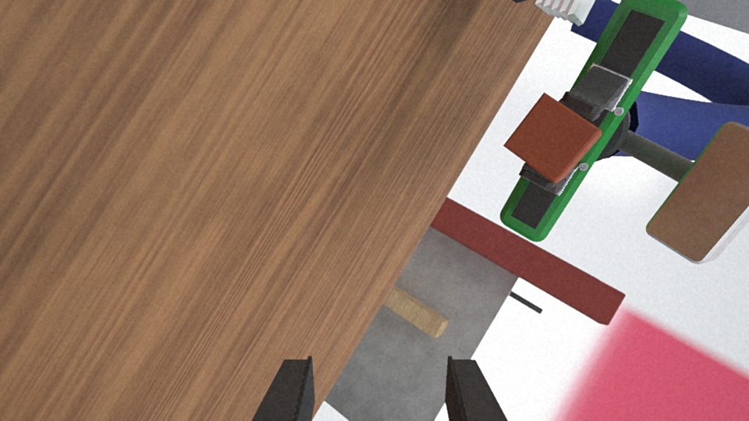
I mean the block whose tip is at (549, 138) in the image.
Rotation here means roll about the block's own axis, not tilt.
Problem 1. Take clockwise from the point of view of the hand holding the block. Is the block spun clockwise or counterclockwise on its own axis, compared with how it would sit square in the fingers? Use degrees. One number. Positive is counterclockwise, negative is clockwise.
8

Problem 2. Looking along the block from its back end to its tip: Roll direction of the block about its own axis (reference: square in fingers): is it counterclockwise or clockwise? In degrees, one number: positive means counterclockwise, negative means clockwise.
8

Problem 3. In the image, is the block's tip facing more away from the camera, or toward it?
toward

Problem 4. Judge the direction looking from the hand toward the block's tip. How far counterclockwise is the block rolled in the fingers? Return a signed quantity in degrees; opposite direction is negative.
8
